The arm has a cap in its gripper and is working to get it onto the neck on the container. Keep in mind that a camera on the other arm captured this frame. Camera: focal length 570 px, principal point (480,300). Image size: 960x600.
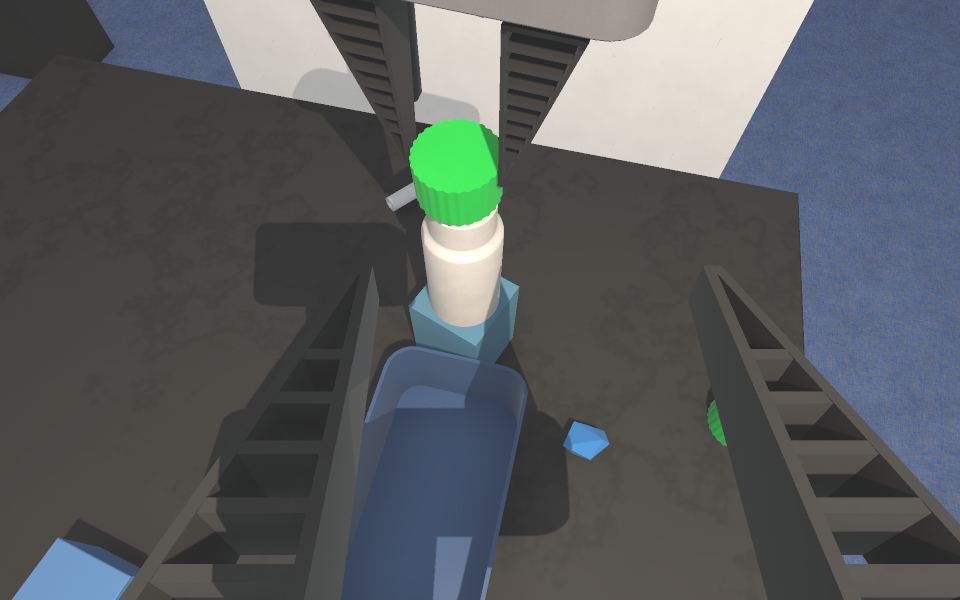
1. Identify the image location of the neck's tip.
(461,199)
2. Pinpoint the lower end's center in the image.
(459,189)
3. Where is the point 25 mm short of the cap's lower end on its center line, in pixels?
(456,157)
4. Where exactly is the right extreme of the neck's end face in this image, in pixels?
(496,198)
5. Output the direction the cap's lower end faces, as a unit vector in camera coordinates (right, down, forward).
[0.02, 0.44, 0.90]
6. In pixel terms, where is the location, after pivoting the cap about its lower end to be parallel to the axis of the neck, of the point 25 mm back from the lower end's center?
(458,154)
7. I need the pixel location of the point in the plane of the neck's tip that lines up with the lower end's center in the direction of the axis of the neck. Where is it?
(459,201)
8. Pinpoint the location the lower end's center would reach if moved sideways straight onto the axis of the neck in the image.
(461,187)
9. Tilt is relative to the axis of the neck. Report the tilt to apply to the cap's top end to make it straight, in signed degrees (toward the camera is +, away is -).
-4°
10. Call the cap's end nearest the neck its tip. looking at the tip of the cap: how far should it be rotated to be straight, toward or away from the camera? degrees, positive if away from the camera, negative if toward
-4°
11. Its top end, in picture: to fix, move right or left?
right
